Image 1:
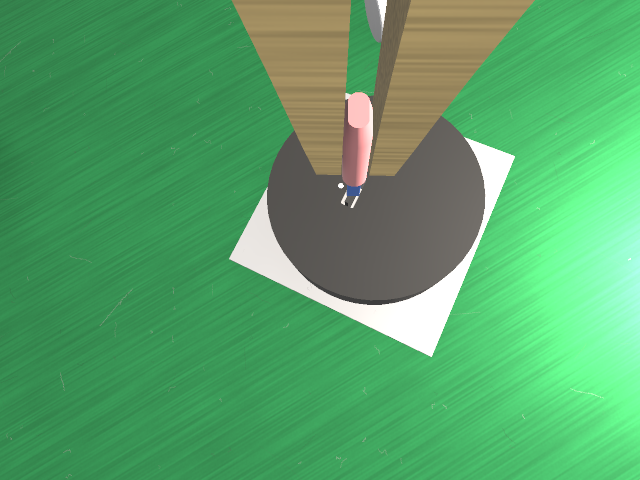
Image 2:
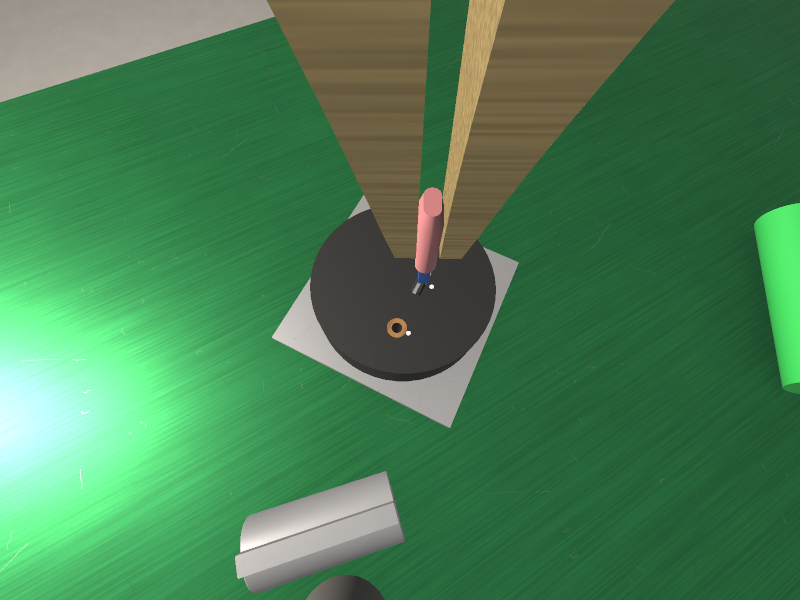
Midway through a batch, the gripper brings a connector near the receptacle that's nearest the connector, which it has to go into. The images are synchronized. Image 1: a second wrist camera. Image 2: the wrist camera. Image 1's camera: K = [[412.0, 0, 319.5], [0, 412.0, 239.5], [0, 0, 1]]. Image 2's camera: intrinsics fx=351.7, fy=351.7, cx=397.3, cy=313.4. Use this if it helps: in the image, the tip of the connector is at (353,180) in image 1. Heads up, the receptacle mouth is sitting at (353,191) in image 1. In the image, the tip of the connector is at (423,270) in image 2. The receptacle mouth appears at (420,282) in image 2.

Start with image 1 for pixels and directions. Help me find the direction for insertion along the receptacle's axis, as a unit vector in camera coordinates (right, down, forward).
[0.09, 0.24, 0.97]

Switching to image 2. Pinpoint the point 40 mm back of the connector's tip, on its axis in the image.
(431,212)

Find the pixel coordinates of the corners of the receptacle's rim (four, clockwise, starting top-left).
(421,268), (431,273), (419,296), (409,291)

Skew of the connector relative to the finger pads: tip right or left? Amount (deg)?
left, 1.1°

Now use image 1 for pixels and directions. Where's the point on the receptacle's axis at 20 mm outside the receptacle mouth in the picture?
(352,170)

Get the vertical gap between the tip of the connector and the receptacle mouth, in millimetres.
11 mm

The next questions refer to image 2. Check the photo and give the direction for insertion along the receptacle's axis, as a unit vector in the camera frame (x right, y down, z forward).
[-0.04, 0.34, 0.94]

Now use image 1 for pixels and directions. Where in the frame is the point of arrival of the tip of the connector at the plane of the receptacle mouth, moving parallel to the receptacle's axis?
(353,191)

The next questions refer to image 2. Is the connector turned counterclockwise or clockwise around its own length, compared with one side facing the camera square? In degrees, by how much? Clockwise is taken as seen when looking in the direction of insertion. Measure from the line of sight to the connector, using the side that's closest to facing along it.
counterclockwise, 6.6°

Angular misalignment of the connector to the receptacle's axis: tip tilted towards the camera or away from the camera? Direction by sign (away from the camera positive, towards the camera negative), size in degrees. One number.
1.2

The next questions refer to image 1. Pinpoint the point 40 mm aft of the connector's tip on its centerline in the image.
(357,121)

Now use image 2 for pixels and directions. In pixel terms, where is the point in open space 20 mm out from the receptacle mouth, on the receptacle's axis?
(425,260)

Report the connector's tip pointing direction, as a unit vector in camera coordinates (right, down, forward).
[0.01, 0.33, 0.94]

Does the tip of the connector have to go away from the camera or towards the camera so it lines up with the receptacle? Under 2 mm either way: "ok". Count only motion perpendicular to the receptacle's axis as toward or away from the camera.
ok

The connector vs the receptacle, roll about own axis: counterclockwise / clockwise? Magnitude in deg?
counterclockwise, 24.3°

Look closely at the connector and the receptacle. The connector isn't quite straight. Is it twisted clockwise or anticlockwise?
anticlockwise

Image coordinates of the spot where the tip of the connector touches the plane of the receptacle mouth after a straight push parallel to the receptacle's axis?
(420,282)
